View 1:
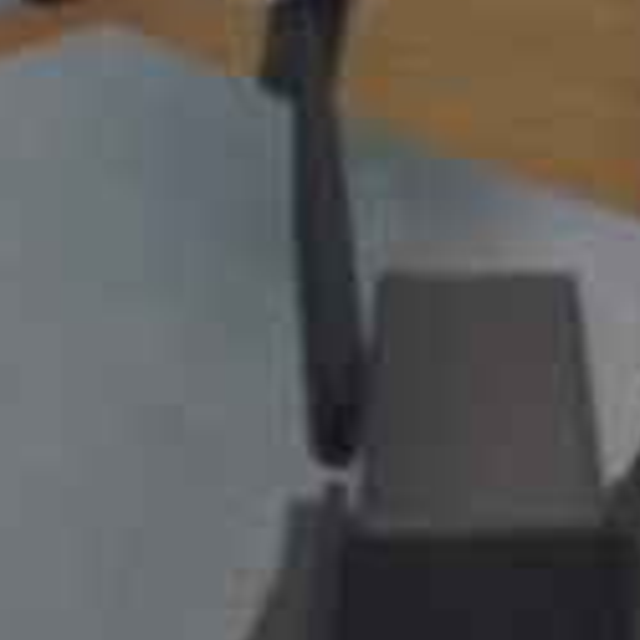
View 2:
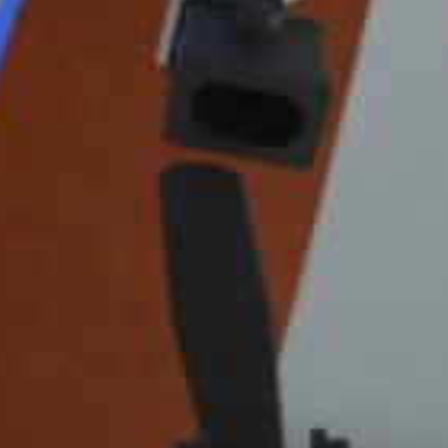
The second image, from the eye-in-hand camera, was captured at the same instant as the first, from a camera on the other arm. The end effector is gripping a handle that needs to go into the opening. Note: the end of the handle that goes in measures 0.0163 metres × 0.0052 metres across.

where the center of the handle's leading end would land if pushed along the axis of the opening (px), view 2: [198, 166]
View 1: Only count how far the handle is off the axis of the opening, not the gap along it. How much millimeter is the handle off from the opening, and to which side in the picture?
13 mm to the left
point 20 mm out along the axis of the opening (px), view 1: [473, 288]
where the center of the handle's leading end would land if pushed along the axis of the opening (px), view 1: [340, 446]
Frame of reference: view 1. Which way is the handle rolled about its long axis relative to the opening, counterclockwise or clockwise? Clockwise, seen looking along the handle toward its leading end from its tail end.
counterclockwise
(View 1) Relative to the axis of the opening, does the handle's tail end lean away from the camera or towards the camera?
towards
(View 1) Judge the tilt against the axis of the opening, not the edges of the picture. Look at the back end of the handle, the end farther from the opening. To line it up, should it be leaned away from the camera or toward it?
Away
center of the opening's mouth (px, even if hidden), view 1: [475, 397]
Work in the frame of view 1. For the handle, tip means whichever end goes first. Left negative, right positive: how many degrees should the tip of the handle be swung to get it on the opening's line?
-7°
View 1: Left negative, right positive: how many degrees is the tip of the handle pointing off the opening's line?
7°
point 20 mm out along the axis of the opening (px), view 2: [248, 159]
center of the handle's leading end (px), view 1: [341, 440]
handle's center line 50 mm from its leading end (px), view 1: [314, 150]
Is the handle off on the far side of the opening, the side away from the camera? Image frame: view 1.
Yes
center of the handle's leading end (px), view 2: [198, 168]
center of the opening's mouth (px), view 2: [246, 115]
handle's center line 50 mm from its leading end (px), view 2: [226, 341]
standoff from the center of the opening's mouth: 1 mm
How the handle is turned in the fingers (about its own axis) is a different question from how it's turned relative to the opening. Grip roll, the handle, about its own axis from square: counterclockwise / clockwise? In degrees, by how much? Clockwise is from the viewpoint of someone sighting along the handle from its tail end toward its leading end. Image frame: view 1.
clockwise, 9°
